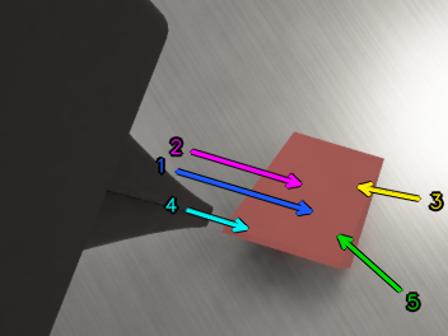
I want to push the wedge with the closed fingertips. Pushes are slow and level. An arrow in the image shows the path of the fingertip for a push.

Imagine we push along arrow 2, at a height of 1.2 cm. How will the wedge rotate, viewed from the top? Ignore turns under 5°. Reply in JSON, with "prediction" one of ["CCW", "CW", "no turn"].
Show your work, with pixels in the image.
The push goes from [192, 151] to [299, 183].
In the image, it goes mostly right.
The center of mass is at [311, 210].
The push's line passes above the center of mass.
Pushing right, above the center of mass, turns it clockwise.
Answer: {"prediction": "CW"}
